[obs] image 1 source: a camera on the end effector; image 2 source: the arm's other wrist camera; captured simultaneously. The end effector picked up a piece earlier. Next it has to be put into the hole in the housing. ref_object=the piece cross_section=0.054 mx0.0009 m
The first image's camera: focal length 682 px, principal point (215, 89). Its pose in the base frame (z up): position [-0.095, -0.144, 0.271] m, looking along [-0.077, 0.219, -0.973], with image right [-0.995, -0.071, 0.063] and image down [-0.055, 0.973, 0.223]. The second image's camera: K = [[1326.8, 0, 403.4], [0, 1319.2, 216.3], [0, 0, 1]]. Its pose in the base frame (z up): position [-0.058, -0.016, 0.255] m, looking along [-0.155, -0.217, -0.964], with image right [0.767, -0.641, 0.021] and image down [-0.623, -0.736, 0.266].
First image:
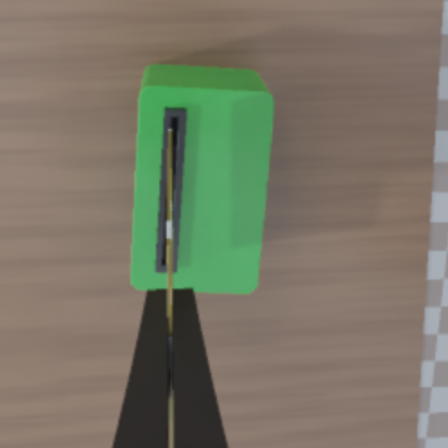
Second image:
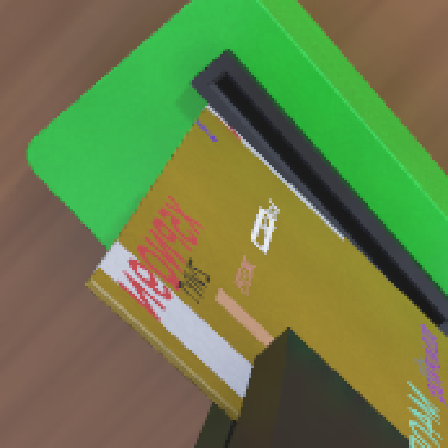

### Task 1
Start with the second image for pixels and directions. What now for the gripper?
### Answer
Roll the piece 4° clockwise, as seen from its tail end. Then push it straight in.
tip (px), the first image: (170, 206)
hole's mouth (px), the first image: (170, 193)
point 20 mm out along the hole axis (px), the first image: (170, 216)
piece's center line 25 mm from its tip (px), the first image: (170, 238)
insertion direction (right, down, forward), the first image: [-0.06, -0.22, 0.97]
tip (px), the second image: (331, 227)
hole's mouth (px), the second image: (332, 207)
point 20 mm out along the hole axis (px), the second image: (328, 241)
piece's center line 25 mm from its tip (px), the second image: (325, 277)
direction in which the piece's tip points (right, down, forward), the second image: [-0.02, -0.27, 0.96]
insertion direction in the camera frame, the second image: [-0.02, -0.27, 0.96]
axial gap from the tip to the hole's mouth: 11.7 mm
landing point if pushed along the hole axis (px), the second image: (333, 208)
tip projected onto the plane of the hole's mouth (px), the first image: (170, 193)
